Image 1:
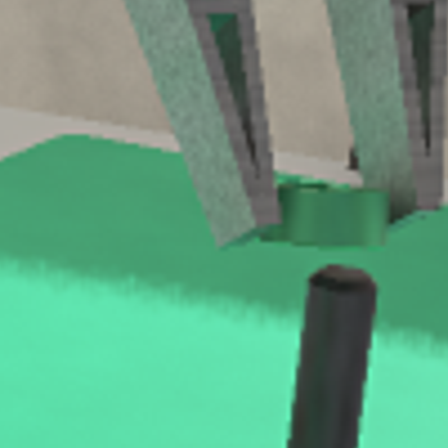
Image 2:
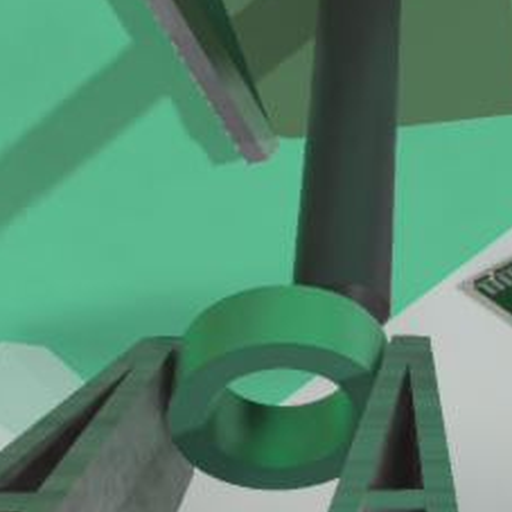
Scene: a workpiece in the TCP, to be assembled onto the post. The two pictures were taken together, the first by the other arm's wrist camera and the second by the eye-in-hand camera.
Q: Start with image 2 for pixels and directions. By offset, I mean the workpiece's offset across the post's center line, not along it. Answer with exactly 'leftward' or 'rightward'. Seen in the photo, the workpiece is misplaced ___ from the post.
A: leftward

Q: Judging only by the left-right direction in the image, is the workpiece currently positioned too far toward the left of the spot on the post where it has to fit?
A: Yes

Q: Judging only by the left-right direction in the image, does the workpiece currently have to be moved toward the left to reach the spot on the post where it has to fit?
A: No

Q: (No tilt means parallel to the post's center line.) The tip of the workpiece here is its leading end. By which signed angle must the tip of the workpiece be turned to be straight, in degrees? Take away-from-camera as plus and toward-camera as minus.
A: -11°

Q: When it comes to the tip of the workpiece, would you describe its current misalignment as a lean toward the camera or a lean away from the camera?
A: Away
